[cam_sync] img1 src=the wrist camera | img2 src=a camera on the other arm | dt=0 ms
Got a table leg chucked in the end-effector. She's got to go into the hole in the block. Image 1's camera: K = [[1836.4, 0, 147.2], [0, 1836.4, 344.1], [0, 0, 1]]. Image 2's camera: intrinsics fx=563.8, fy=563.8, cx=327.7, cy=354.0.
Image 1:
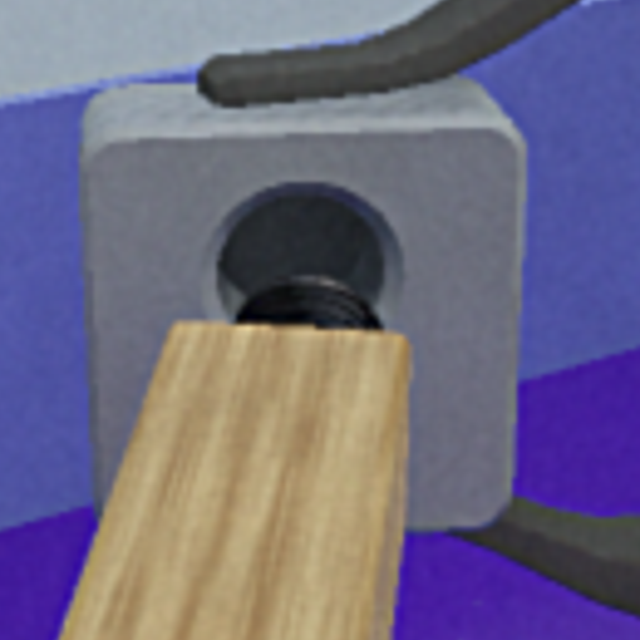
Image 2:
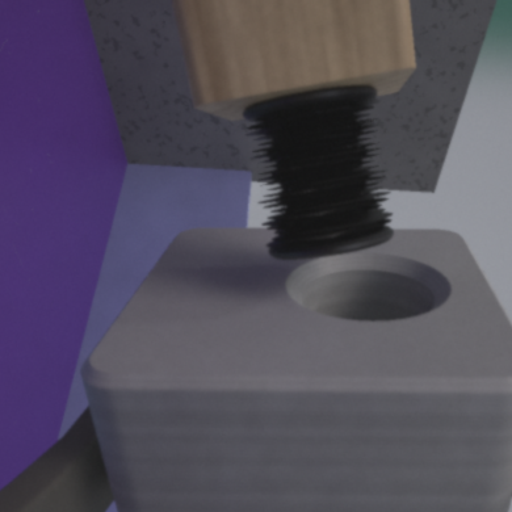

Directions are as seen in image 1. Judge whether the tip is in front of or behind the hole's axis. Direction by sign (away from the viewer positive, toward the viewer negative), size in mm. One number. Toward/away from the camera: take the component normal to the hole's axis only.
4.5

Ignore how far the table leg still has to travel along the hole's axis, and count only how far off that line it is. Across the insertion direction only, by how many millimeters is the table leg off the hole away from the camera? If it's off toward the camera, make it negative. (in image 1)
+4.5 mm

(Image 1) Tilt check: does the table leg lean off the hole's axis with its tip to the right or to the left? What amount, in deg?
14° right

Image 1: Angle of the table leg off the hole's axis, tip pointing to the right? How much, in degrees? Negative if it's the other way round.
14

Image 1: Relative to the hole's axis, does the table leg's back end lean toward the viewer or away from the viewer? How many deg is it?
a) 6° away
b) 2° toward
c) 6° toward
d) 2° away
a

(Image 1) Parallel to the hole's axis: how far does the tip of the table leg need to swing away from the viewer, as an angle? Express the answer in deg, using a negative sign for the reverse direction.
6
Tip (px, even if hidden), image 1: (309, 339)
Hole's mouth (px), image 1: (302, 280)
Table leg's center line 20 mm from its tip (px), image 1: (283, 449)
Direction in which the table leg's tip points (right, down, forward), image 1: [0.19, -0.50, 0.85]
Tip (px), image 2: (331, 246)
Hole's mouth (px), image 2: (367, 283)
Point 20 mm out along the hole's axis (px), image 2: (375, 113)
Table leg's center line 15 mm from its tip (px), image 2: (311, 114)
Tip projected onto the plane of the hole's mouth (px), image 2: (331, 283)
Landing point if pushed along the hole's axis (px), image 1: (304, 323)

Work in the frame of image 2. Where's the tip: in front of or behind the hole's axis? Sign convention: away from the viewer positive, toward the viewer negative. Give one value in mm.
-0.3

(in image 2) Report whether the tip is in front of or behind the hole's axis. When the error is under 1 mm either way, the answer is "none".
none
